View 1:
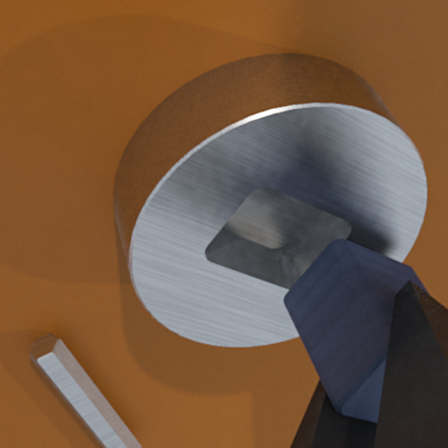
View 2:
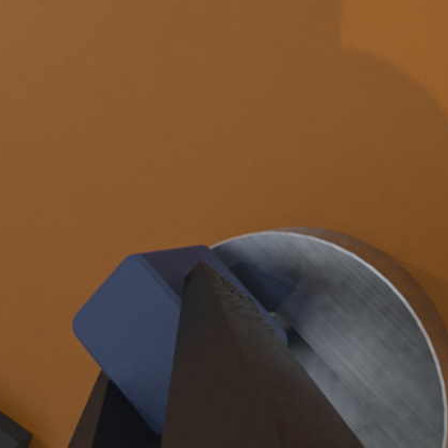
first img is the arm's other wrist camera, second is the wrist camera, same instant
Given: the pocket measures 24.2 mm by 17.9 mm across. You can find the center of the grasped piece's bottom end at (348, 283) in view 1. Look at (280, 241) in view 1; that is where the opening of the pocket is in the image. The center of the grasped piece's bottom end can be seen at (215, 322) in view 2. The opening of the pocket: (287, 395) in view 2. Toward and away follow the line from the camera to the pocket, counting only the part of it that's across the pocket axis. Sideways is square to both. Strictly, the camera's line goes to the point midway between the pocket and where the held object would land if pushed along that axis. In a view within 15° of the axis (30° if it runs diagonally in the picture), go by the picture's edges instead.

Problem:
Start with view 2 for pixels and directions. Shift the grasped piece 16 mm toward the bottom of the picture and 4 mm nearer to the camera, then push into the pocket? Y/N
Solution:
Yes. It's already straight, so go ahead.

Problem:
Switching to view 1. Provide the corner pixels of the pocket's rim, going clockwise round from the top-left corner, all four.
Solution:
(259, 182), (357, 225), (299, 293), (197, 257)

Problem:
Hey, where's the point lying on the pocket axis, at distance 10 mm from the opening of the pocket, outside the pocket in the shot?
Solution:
(297, 278)

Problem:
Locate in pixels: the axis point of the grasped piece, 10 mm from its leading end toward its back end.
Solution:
(370, 321)

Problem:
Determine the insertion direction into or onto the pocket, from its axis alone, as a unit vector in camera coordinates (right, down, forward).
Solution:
[-0.39, -0.52, 0.76]

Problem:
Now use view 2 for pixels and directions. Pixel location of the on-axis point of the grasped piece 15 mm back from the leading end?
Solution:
(178, 334)

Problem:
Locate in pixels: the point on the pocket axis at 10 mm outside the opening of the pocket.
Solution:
(269, 407)

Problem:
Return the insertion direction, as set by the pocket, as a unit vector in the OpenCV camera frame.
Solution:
[0.39, 0.11, 0.91]

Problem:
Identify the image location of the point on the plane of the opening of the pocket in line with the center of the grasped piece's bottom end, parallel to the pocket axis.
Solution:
(223, 319)

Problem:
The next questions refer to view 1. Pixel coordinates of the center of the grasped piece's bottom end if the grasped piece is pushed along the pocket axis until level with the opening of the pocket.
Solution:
(341, 269)
